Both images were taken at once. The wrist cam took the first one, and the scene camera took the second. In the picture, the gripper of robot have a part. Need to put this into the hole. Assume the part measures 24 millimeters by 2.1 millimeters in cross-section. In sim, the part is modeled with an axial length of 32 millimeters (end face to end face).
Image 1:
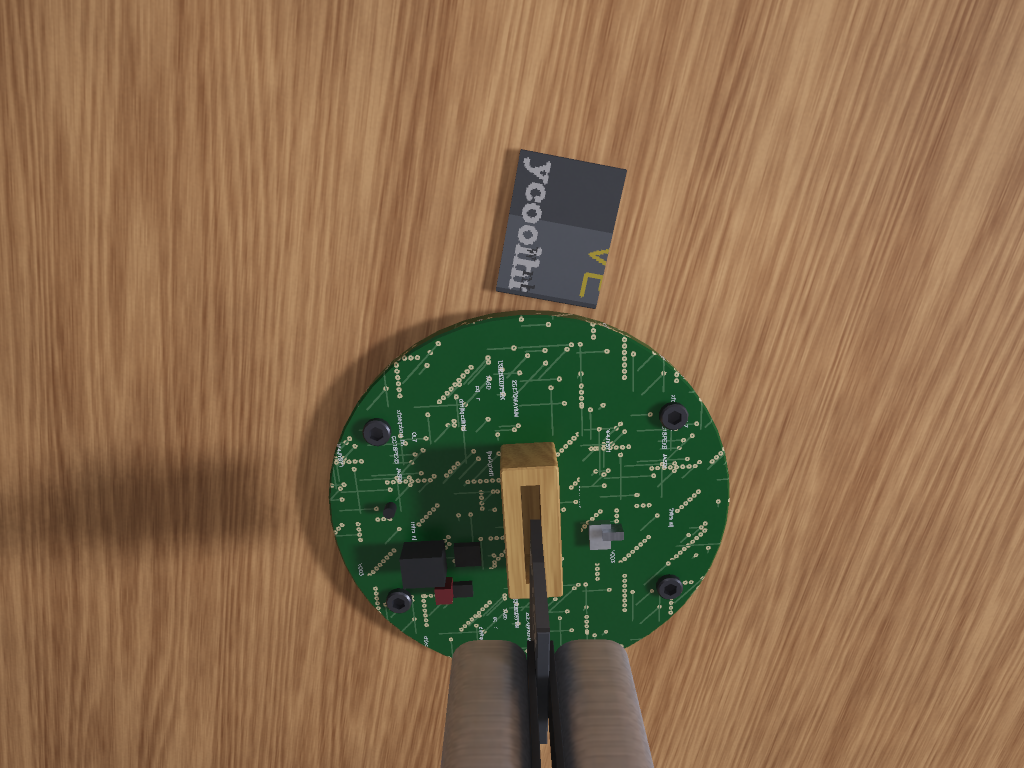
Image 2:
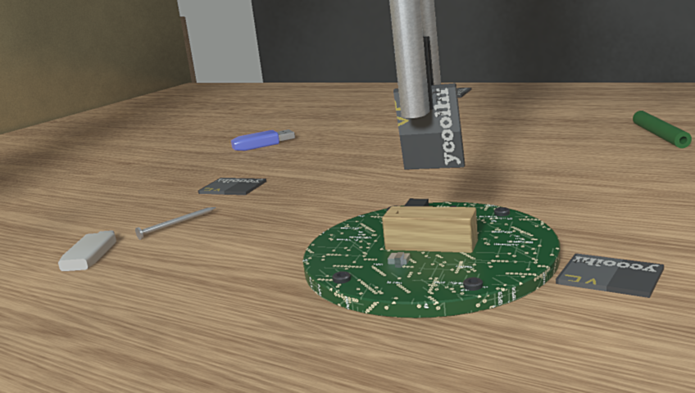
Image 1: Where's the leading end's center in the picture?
(534, 568)

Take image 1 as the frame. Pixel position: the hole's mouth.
(532, 535)

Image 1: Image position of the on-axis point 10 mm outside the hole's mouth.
(534, 560)

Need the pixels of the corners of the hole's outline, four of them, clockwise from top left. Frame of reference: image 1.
(520, 486), (539, 485), (544, 582), (525, 583)

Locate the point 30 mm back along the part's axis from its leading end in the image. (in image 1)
(541, 681)

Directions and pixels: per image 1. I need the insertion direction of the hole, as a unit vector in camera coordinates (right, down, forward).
[-0.01, -0.32, 0.95]

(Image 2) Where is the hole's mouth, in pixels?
(428, 212)

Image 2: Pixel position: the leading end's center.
(434, 168)

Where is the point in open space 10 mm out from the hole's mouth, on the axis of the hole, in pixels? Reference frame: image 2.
(427, 188)

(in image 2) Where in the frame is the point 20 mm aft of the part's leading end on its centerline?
(428, 117)

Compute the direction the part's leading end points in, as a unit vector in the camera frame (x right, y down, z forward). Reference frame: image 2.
[0.15, 0.94, 0.29]

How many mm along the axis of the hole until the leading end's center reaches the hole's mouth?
18.3 mm

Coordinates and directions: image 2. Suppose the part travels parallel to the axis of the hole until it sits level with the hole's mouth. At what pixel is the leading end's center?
(437, 212)

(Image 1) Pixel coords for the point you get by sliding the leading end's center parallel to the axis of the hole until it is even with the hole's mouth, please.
(531, 522)

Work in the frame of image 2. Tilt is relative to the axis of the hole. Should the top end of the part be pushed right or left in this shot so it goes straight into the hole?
Right.

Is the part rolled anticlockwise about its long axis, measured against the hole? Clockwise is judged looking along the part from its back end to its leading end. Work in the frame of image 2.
No

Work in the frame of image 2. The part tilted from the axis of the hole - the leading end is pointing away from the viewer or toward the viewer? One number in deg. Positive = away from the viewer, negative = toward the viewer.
-1

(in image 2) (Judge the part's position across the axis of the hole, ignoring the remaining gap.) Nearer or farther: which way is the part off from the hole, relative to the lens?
Nearer

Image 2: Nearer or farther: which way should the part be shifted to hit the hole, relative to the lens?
Farther

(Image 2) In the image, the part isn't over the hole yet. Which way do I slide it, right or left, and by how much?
Left, 3.4 mm
